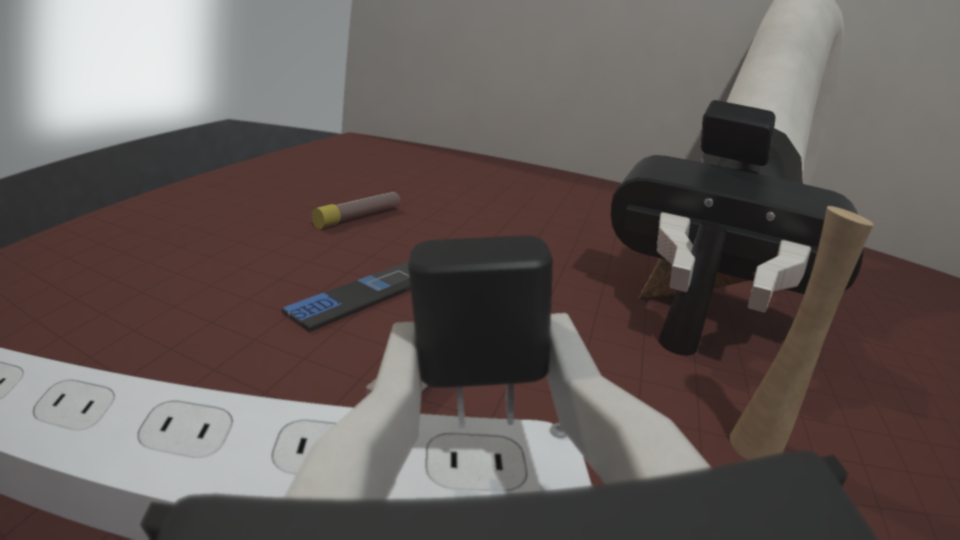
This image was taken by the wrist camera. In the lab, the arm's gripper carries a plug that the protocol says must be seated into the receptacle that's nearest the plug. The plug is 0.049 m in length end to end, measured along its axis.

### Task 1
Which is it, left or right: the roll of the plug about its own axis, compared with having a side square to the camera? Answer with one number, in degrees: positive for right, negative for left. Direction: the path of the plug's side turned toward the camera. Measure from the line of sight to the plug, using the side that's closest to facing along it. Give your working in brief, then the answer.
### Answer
Across its bottom, its midline runs from (459, 421) to (512, 417)
Square to the camera, that would run from (459, 420) to (512, 418)
So it's rolled about 2° right
Final answer: 2

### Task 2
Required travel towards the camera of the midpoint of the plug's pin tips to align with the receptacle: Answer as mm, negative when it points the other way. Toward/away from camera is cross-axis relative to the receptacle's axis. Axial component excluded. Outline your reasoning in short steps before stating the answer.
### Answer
Bottom at (485, 419), receptacle at (476, 460)
Gap along the axis ≈ 15.4 mm
Pushed straight in, it lands at (478, 460)
Its miss has a component of 1.2 px away from the camera
Scale that way ≈ 2.44 px/mm
Offset = 1.2 / 2.44 = 0.5 mm
Final answer: 0.5

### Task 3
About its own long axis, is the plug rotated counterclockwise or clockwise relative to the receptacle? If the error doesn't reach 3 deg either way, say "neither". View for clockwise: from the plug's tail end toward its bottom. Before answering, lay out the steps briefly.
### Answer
Across its bottom, its midline runs from (459, 421) to (512, 417)
Matched to the receptacle, that would run from (459, 421) to (512, 417)
So it's rolled about 0°
Final answer: neither

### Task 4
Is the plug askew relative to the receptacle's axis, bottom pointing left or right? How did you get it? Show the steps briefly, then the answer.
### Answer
Bottom at (485, 419)
30 mm back along its center line: (482, 323)
If it were straight, that would be at (501, 323)
The difference has a component of 19.3 px left
At about 4.25 px/mm, that's 19.3 / 4.25 = 4.5 mm
Its tail end leans asin(4.5 / 30) = 9° that way, so its bottom points right
Final answer: Right

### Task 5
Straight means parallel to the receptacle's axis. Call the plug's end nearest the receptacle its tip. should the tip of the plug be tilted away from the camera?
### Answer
no

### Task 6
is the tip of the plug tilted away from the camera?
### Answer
yes
